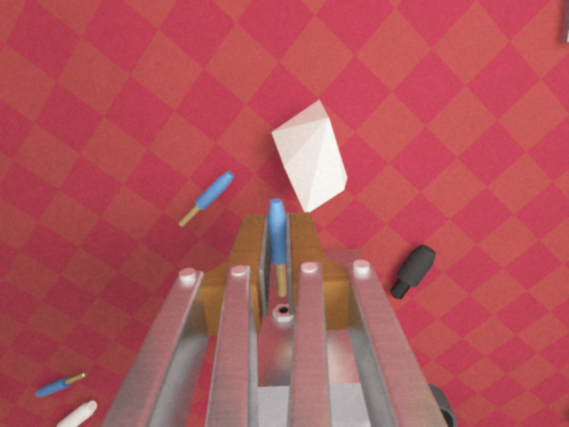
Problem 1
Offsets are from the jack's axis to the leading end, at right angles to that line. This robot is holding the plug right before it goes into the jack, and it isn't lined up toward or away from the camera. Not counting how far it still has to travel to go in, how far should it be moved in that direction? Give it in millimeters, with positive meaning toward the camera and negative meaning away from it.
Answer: -2.7 mm
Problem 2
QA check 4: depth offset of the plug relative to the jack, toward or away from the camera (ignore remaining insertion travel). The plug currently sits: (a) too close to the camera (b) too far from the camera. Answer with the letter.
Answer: a
